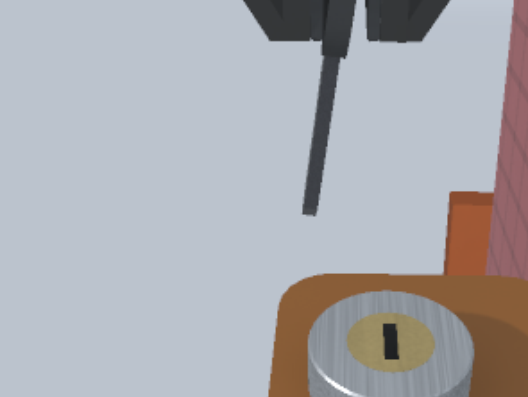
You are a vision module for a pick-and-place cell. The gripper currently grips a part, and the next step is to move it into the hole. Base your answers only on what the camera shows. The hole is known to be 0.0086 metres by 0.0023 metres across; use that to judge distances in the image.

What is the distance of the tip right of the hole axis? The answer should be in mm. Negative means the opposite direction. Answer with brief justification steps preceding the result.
Tip at (309, 210), hole at (390, 341)
Gap along the axis ≈ 25.8 mm
Pushed straight in, it lands at (310, 344)
Its miss has a component of 79.9 px left
Scale that way ≈ 6.2 px/mm
Offset = 79.9 / 6.2 = 12.9 mm
Final answer: -12.9

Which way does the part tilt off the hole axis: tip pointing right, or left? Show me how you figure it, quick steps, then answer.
Tip at (309, 210)
30 mm back along its center line: (338, 10)
If it were straight, that would be at (306, 8)
The difference has a component of 31.3 px right
At about 8.05 px/mm, that's 31.3 / 8.05 = 3.9 mm
Its tail end leans asin(3.9 / 30) = 7° that way, so its tip points left
Final answer: left

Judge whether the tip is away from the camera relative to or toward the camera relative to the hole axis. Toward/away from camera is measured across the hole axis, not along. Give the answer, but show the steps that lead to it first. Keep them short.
Tip at (309, 210), hole at (390, 341)
Gap along the axis ≈ 25.8 mm
Pushed straight in, it lands at (310, 344)
Its miss has a component of 5.8 px toward the camera
Scale that way ≈ 4.21 px/mm
Offset = 5.8 / 4.21 = 1.4 mm
Final answer: toward

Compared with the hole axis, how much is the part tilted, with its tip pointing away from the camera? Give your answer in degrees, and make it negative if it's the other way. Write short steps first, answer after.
If it were straight, the part would be seen about 57° from end-on
It's seen about 57° from end-on
Its tail end leans 57 - 57 = 0°
Final answer: 0
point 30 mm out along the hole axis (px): (399, 182)
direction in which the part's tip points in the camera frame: [-0.13, 0.83, 0.54]
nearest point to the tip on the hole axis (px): (398, 207)
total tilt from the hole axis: 7°
